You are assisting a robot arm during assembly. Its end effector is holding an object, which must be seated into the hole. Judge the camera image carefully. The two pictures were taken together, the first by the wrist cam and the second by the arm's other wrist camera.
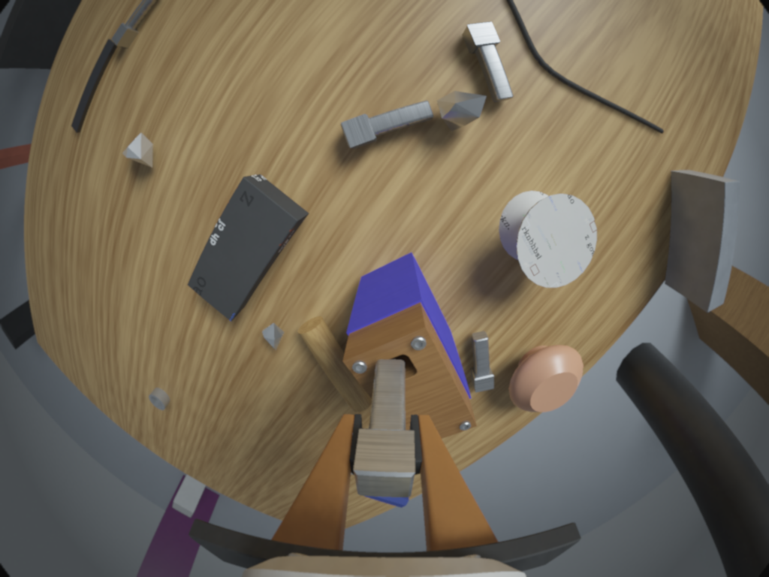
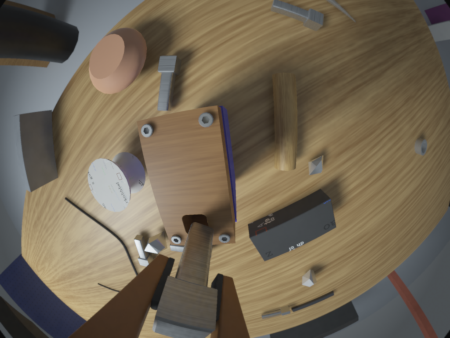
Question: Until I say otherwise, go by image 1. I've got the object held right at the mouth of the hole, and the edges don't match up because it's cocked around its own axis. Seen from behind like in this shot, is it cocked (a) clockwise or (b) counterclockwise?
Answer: a
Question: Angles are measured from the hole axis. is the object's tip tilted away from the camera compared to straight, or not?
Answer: no
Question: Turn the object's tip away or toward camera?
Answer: away
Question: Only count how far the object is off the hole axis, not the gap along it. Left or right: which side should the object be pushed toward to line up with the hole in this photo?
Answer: right
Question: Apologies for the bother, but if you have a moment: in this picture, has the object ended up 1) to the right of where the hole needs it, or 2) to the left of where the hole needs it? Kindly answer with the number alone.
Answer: 2
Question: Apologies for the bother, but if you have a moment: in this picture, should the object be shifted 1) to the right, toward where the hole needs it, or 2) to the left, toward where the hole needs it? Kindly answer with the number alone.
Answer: 1
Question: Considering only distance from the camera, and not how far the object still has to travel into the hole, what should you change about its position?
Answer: Move it farther from the camera
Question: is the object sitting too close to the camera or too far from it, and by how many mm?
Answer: too close to the camera, 2.1 mm
